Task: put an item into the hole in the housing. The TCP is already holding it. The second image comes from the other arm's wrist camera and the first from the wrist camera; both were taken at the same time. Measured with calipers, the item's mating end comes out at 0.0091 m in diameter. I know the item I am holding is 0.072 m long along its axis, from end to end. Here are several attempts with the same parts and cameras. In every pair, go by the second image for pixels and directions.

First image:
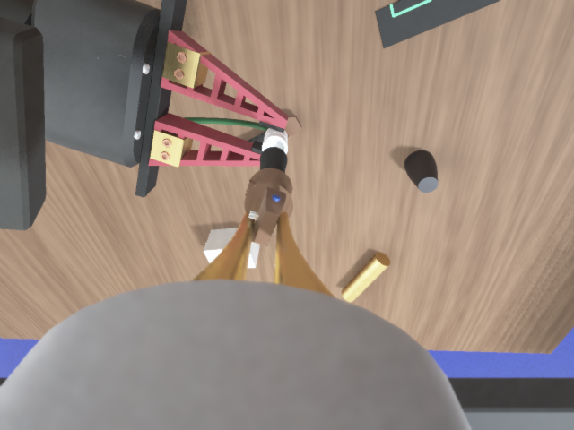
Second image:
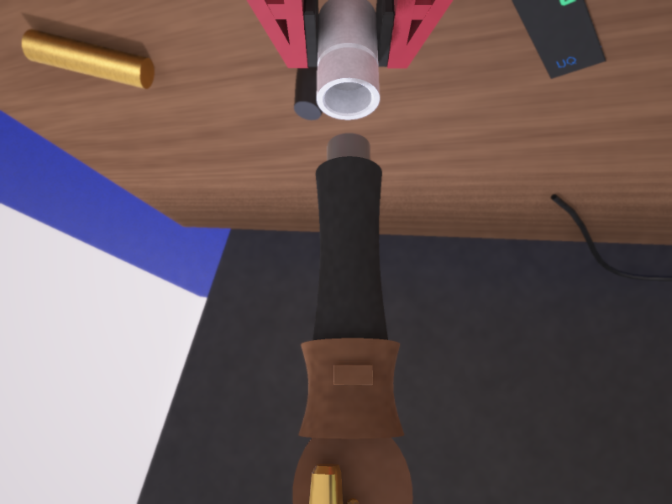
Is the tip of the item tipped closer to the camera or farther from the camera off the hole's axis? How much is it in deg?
0°
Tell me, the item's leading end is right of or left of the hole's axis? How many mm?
0.0 mm
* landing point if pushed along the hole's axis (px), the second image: (348, 100)
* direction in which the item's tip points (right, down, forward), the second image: [0.00, -0.94, 0.33]
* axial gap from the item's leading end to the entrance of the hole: 11.4 mm

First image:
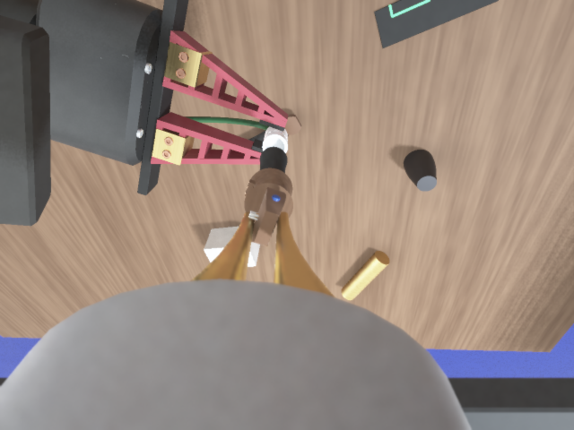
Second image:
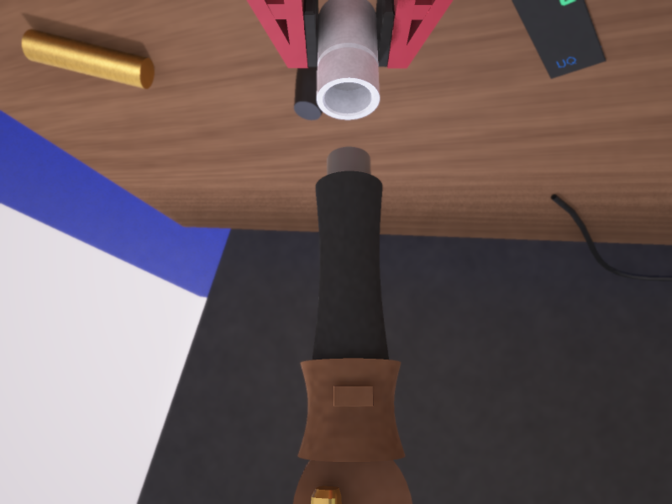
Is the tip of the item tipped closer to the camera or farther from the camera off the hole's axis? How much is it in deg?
0°
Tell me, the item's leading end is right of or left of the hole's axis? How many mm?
0.0 mm
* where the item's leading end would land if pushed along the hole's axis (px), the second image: (348, 100)
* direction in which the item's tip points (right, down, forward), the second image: [0.00, -0.94, 0.33]
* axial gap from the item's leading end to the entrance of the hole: 14.6 mm

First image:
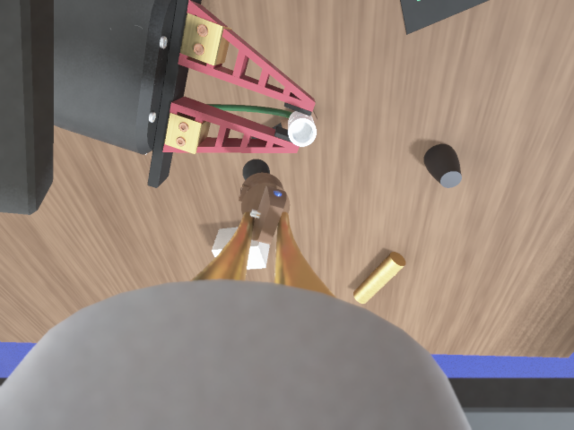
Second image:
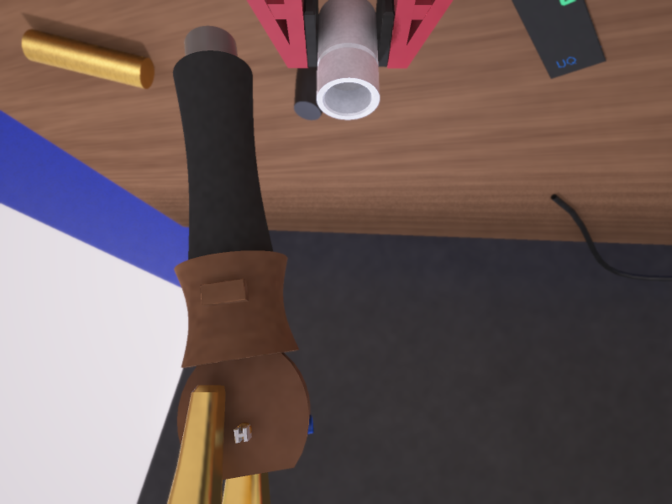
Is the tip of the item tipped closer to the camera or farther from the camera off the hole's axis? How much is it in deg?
closer, 5°
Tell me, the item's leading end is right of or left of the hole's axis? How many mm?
left, 27.4 mm
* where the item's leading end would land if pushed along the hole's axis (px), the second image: (211, 39)
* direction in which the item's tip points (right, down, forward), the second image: [-0.15, -0.97, 0.21]
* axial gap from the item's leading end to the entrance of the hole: 1.0 mm

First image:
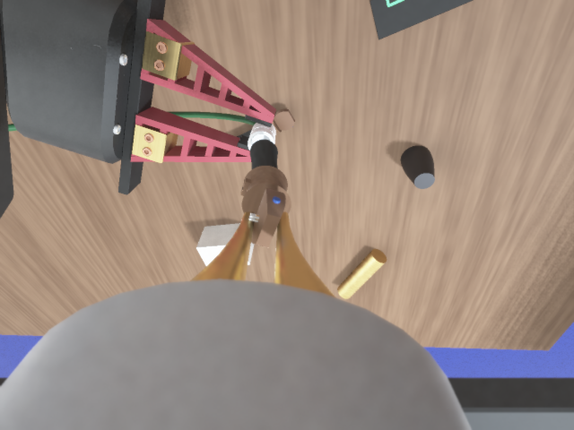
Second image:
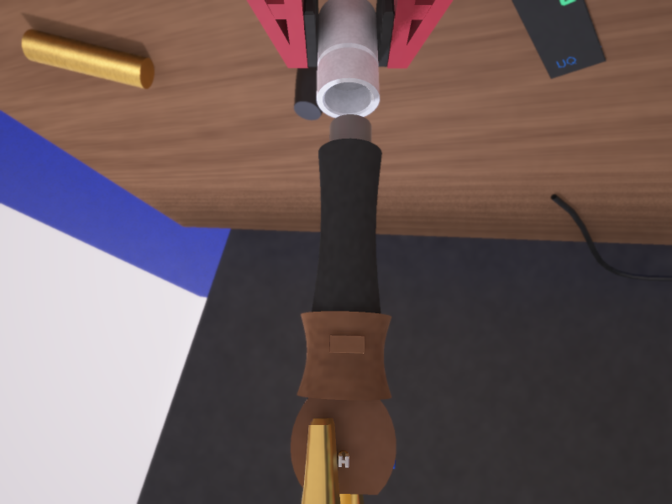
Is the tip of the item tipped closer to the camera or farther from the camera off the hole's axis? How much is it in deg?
closer, 5°
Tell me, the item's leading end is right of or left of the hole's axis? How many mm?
right, 0.5 mm
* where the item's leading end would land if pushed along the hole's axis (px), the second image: (350, 104)
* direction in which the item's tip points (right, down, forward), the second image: [0.03, -0.97, 0.24]
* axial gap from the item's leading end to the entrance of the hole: 5.4 mm

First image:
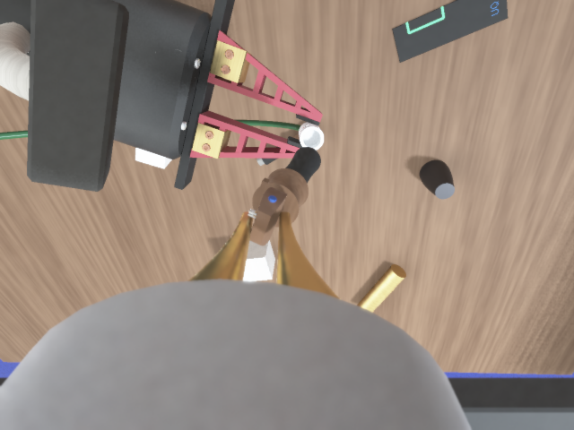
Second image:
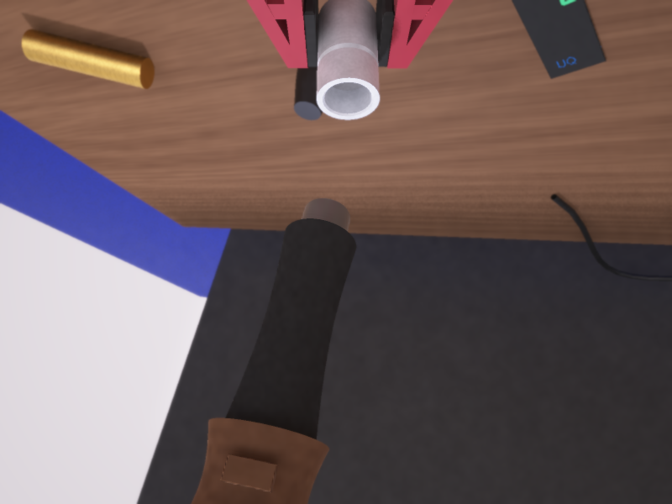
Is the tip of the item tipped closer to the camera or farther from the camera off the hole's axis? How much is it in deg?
farther, 14°
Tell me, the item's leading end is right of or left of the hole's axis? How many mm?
left, 4.2 mm
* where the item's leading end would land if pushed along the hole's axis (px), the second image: (328, 95)
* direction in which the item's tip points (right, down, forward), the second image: [0.19, -0.82, 0.54]
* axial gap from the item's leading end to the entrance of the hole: 27.5 mm

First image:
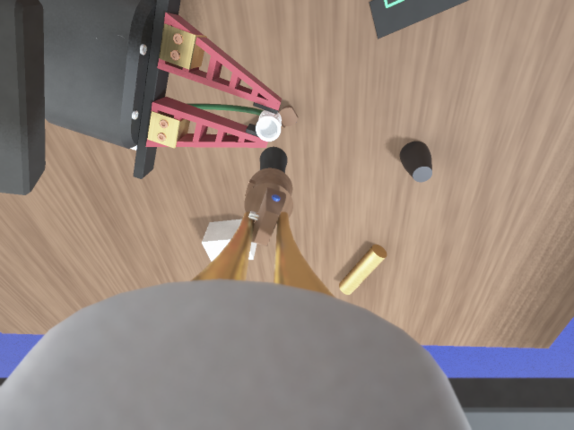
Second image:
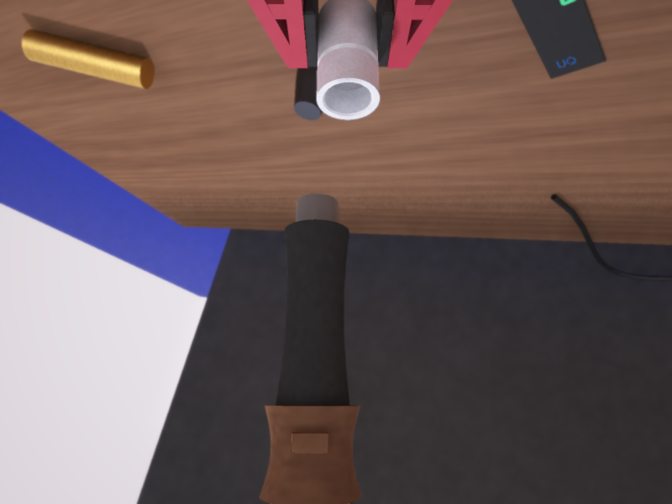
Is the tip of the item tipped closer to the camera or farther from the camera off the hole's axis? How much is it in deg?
0°
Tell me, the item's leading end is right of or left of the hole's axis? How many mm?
left, 6.5 mm
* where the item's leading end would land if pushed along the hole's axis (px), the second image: (319, 118)
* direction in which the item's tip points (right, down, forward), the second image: [0.00, -0.95, 0.32]
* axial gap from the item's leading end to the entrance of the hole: 21.6 mm
